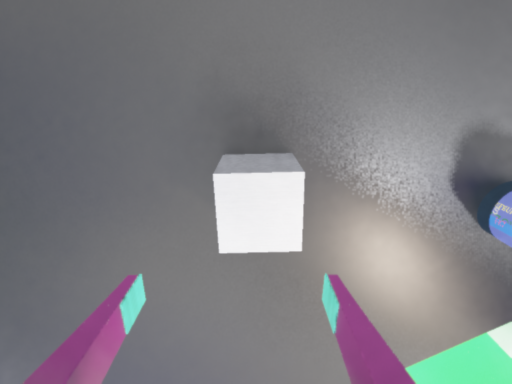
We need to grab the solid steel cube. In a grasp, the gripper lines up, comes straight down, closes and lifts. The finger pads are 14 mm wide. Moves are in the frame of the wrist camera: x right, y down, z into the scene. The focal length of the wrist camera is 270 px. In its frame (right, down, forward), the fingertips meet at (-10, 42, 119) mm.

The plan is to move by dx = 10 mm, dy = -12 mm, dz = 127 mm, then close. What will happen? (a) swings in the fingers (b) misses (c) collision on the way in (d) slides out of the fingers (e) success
a

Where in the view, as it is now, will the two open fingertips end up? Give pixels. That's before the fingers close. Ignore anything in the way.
(212, 224) and (299, 224)
